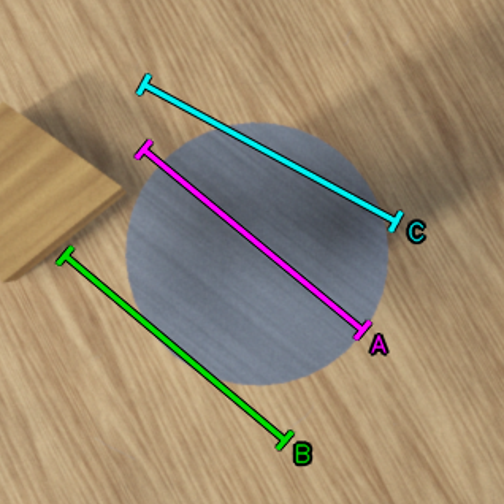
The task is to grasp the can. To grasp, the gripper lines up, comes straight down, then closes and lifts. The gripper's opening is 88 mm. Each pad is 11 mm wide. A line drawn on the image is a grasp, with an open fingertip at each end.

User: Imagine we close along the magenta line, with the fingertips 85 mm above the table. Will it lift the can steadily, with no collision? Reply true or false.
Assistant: true
